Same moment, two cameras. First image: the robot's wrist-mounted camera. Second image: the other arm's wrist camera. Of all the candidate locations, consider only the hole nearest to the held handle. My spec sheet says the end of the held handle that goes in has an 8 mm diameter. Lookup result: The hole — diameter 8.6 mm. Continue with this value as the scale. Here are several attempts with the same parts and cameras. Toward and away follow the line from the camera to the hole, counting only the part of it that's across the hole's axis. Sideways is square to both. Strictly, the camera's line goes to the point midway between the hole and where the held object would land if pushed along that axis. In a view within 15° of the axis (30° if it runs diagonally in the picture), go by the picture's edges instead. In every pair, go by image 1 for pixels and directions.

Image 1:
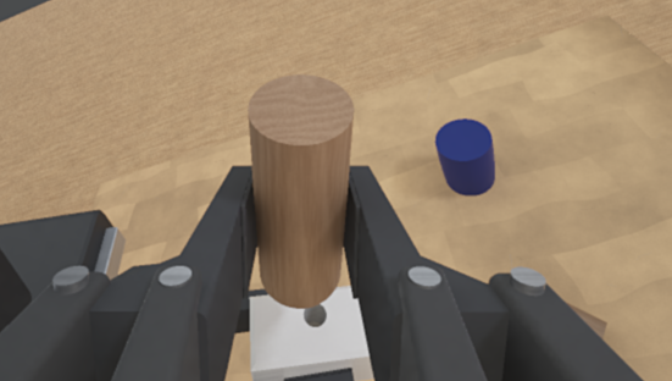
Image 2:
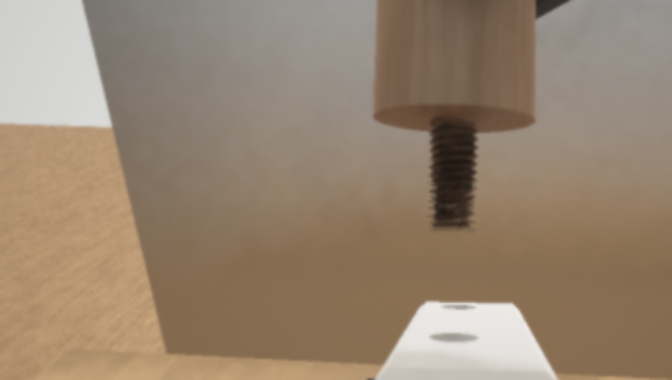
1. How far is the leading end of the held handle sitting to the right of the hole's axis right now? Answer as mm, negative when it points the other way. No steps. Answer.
-5.5
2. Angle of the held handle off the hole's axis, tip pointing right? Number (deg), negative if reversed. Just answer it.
0
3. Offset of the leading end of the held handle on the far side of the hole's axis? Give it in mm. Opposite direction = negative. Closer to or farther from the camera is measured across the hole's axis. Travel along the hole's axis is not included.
-0.4
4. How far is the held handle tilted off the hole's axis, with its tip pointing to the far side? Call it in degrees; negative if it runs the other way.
0
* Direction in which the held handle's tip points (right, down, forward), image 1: [-0.01, 0.77, 0.64]

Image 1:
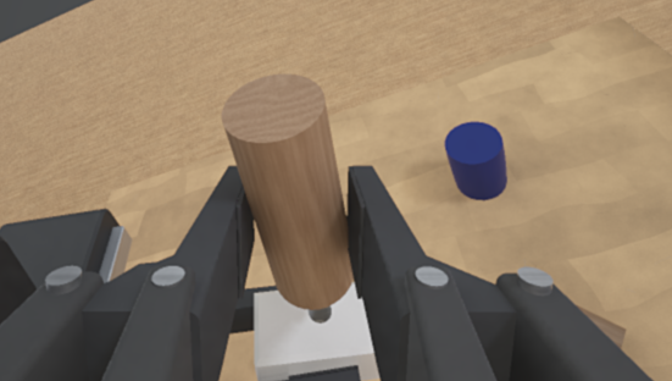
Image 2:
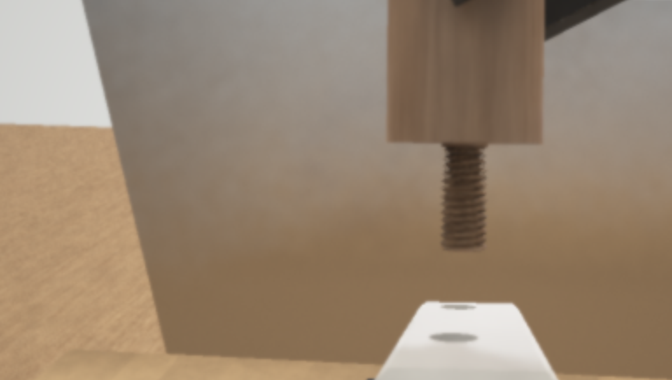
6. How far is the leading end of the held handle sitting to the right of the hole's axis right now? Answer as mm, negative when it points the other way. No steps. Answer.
+0.1
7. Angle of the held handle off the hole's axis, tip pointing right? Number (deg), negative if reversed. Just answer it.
+8
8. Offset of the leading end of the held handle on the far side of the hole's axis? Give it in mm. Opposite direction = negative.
-1.3
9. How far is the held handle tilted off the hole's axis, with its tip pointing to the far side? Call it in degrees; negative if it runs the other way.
+1
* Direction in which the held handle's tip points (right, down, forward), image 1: [0.15, 0.78, 0.61]

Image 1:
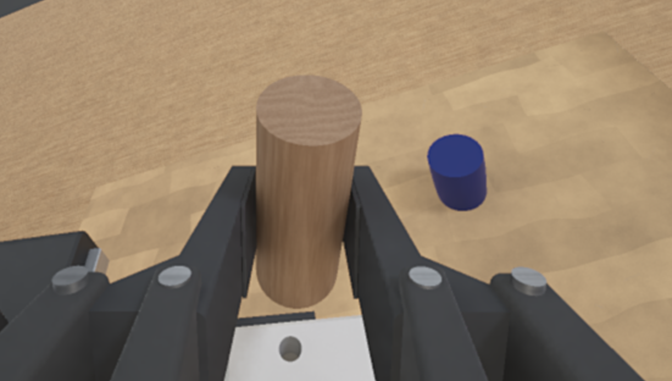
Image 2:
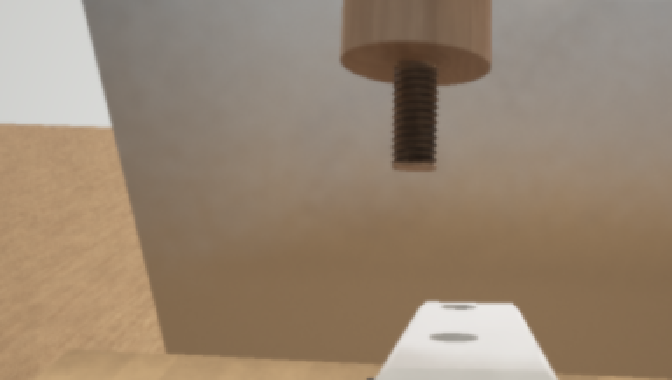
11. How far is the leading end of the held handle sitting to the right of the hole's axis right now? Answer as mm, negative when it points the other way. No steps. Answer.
+1.4
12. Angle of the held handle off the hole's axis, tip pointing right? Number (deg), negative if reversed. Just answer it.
-2
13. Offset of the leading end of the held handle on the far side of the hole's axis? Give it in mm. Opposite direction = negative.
+7.6
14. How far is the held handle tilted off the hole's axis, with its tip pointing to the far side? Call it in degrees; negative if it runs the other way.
0
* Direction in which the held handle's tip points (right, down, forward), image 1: [-0.05, 0.77, 0.64]

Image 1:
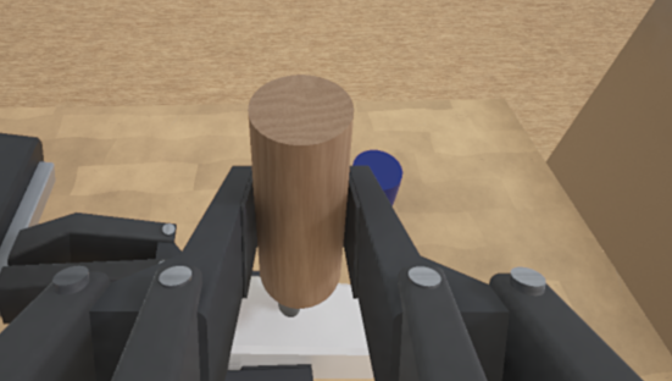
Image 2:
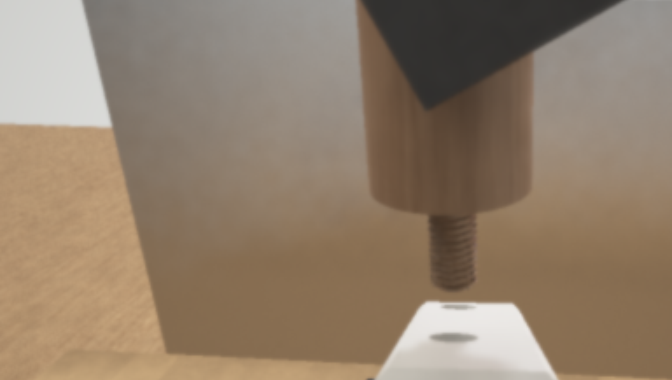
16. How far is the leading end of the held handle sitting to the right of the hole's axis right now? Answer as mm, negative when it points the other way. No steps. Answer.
-0.1
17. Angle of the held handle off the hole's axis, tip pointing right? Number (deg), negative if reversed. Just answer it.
+17
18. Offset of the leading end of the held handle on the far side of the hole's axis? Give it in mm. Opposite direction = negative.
+0.1
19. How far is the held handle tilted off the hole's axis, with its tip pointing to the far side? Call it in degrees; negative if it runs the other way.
+16
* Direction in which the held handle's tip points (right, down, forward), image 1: [-0.01, 0.77, 0.64]
